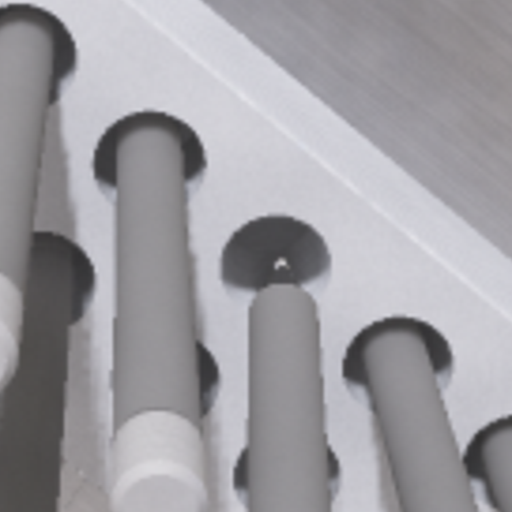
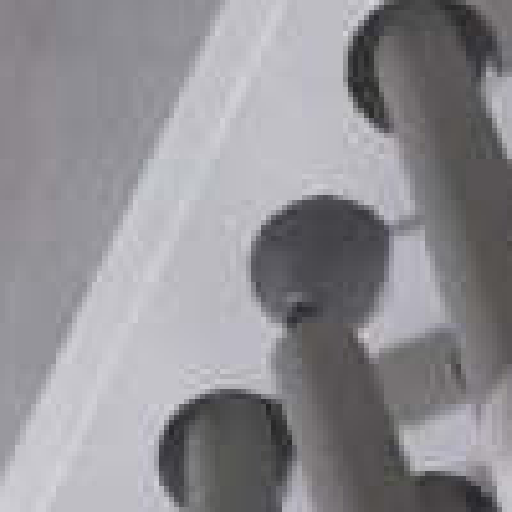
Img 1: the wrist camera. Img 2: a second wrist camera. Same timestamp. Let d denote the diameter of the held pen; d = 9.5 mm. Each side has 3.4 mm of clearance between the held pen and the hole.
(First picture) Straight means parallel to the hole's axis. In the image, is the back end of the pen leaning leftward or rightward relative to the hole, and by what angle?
Leftward, 4°
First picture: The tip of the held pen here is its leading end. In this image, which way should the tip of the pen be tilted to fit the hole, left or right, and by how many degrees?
Left, 4 degrees
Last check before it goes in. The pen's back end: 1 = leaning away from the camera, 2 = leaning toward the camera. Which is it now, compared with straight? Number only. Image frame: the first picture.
1
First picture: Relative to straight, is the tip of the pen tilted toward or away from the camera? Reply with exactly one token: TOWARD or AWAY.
TOWARD
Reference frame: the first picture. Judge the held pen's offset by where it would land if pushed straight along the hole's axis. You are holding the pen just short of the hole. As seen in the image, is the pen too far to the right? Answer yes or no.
Yes
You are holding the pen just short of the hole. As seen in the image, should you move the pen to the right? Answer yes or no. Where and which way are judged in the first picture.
No
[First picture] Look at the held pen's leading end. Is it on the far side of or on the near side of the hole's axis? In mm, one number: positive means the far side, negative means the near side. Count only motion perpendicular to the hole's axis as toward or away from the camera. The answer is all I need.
-3
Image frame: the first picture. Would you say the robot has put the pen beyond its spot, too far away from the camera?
No
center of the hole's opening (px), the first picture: (275, 267)
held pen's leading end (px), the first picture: (281, 262)
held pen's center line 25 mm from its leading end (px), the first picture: (284, 340)
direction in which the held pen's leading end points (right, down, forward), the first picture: [0.10, -0.40, 0.91]
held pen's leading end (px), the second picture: (296, 296)
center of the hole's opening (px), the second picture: (324, 267)
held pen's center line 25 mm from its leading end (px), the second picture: (329, 394)
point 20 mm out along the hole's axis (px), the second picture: (337, 335)
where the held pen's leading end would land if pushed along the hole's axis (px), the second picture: (292, 273)
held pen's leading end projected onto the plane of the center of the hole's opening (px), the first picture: (278, 245)
